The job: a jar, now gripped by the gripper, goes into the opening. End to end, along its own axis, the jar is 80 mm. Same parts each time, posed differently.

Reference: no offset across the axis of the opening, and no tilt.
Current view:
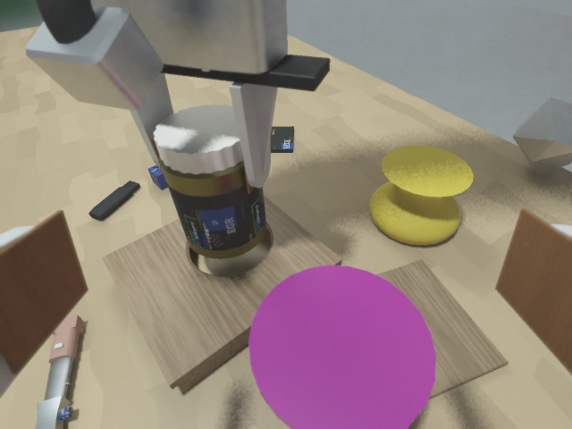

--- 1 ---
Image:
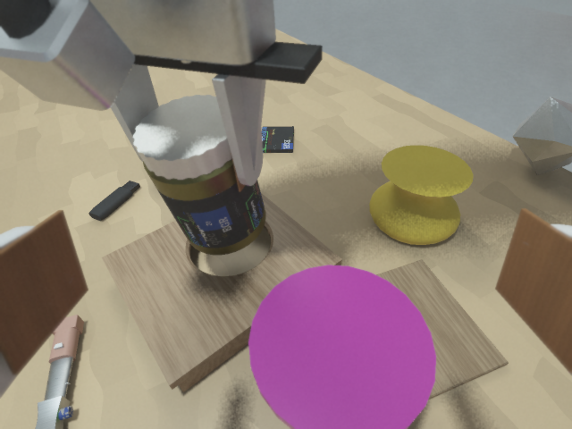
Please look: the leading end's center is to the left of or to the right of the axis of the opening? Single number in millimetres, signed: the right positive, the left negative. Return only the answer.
0.5
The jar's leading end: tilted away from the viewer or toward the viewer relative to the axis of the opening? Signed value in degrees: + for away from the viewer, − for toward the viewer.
6
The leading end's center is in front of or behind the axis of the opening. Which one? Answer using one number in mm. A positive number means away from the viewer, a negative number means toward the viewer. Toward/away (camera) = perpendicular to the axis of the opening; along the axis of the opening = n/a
-1.0
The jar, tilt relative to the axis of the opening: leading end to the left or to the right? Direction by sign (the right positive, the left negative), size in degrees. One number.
6
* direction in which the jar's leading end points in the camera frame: [0.12, 0.62, 0.78]

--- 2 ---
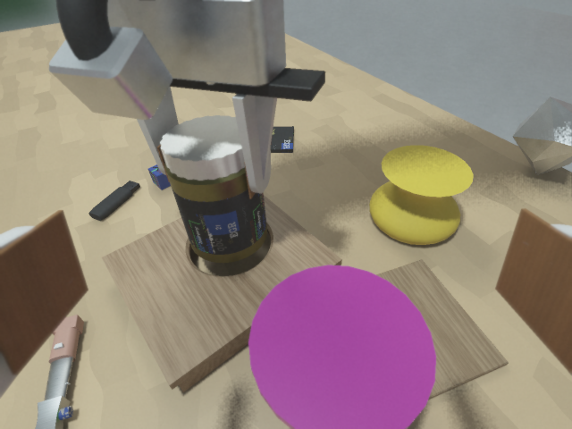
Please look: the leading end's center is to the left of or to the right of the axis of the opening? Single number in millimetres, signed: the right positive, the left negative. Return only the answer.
0.7
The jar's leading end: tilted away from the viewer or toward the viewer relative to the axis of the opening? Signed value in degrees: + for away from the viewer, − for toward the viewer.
-2
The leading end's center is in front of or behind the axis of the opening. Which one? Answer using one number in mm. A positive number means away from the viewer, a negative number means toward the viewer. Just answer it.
3.1
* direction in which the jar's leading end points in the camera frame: [0.04, 0.75, 0.66]

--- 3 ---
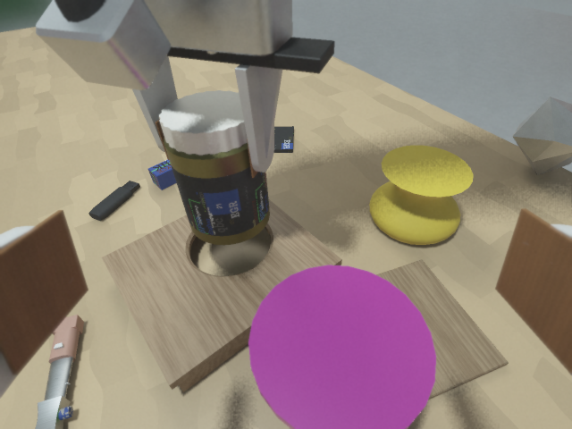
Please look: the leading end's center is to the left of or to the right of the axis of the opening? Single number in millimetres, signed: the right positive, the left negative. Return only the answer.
4.0
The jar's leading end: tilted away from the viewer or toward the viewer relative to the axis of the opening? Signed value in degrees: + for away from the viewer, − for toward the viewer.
-2
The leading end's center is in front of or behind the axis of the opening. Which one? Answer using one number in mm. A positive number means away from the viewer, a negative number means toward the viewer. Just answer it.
5.2
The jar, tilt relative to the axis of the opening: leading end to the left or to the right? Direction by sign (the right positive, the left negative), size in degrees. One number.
0
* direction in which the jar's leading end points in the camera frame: [0.04, 0.74, 0.67]

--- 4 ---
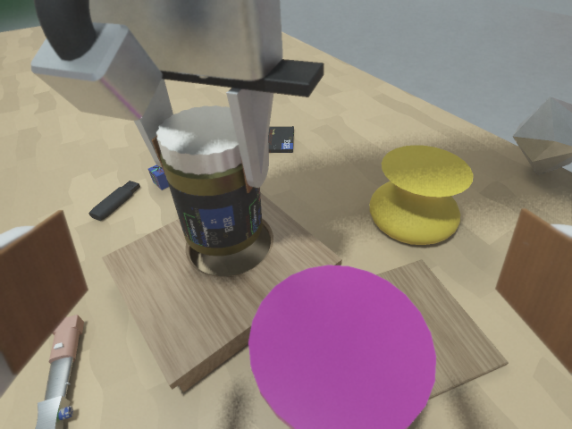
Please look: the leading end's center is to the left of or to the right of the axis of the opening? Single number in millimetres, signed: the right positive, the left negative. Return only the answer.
-2.0
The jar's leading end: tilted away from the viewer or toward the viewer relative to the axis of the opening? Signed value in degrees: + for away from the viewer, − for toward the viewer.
1
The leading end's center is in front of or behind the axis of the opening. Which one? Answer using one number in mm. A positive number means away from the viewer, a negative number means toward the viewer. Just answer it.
6.2
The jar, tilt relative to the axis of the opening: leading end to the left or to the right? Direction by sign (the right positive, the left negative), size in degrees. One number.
-2
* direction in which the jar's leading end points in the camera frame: [-0.01, 0.72, 0.70]
